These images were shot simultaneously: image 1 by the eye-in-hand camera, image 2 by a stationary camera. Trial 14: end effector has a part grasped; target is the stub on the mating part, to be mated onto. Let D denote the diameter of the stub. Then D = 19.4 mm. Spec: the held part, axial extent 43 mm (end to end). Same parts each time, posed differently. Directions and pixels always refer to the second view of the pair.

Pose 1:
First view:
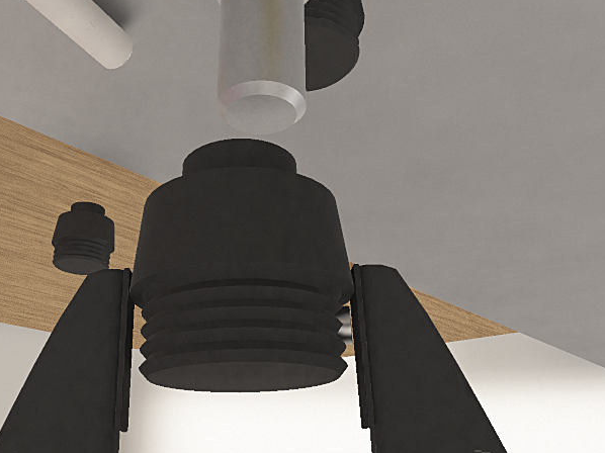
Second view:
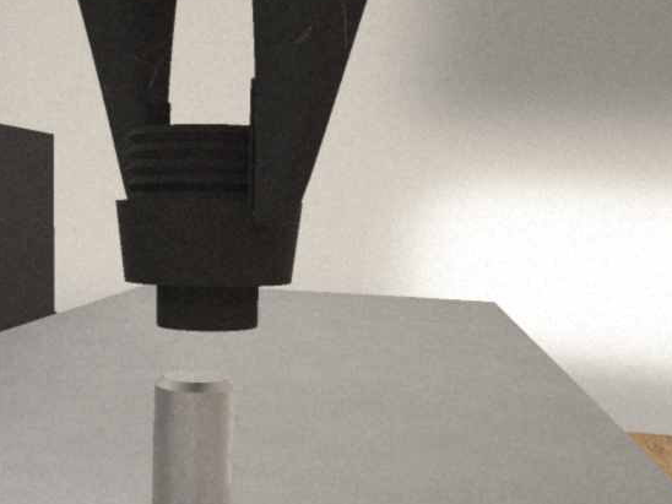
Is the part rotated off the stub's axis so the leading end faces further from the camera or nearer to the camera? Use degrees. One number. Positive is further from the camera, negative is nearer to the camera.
-2
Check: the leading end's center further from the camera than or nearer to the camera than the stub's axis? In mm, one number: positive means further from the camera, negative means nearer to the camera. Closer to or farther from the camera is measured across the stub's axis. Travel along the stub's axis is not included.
-3.6
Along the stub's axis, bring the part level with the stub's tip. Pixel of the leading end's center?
(205, 379)
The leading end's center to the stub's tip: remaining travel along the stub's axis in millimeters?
12.6 mm

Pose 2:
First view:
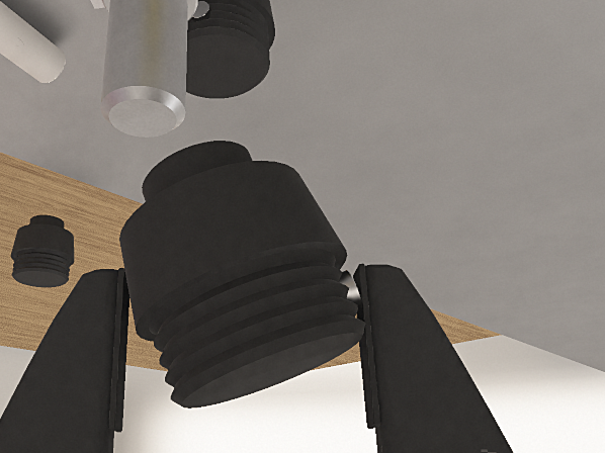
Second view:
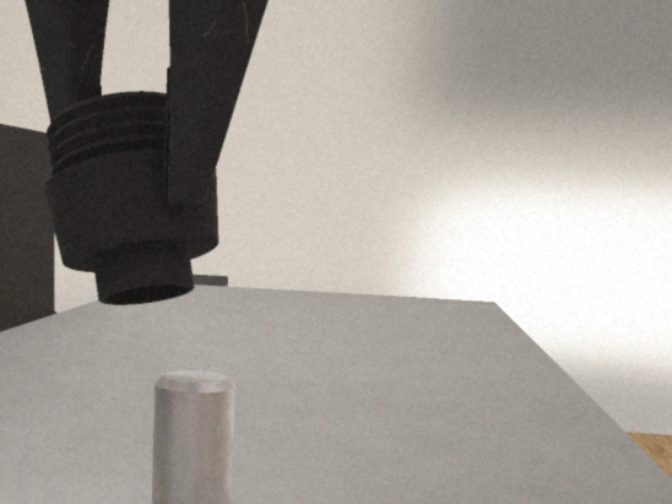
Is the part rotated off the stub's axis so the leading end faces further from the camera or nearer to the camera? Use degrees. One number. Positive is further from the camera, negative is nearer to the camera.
-17
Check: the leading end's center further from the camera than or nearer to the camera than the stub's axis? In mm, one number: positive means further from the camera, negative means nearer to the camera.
+7.7
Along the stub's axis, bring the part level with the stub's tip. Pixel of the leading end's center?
(145, 368)
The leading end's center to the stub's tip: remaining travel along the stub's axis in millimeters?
18.2 mm

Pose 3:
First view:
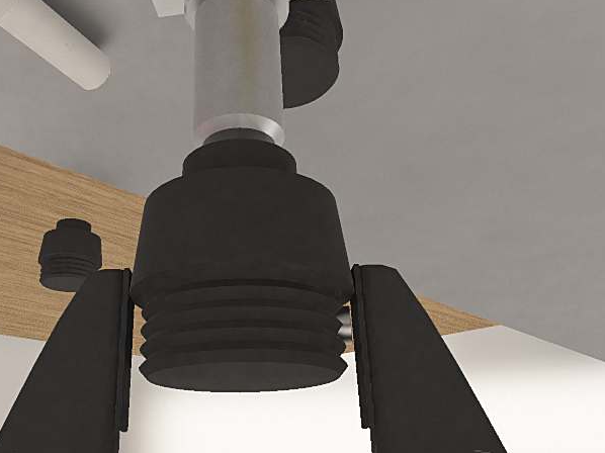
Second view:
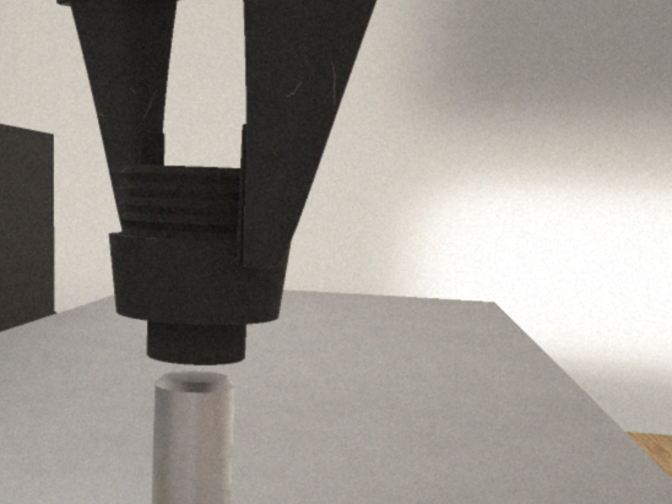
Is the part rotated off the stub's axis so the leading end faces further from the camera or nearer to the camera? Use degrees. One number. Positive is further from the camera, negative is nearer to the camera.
0
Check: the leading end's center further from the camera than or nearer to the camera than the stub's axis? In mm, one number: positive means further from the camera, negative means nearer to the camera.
0.0
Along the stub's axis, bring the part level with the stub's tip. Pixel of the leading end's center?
(195, 376)
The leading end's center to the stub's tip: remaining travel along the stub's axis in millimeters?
4.7 mm

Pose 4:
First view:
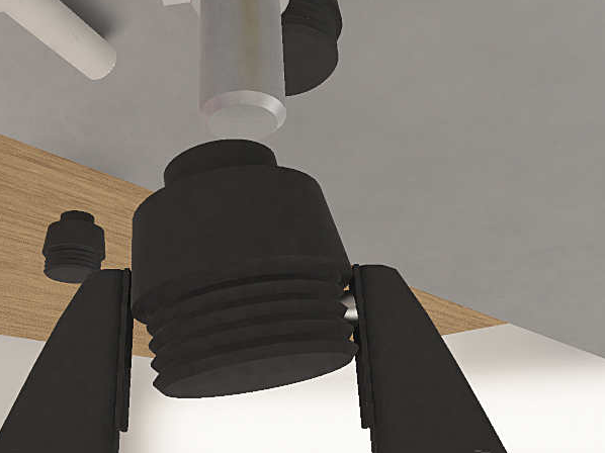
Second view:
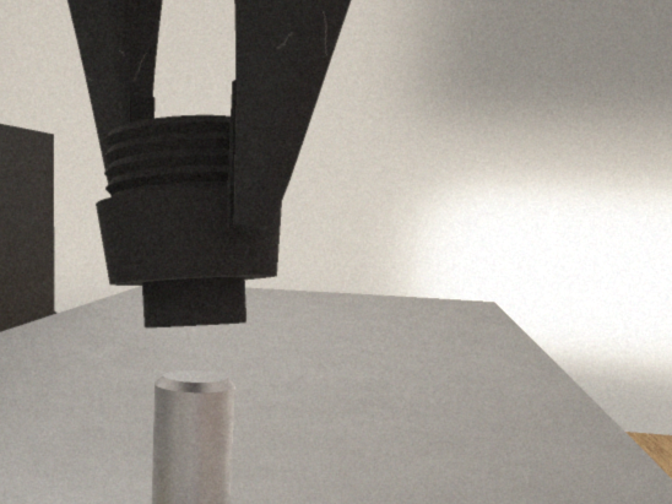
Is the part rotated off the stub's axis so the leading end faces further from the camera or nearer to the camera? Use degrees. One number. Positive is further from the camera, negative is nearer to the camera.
-7
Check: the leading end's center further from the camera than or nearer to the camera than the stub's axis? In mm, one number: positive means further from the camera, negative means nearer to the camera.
-6.1
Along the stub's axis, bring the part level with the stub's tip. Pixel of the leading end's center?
(193, 381)
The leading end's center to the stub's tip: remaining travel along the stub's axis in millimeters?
13.0 mm
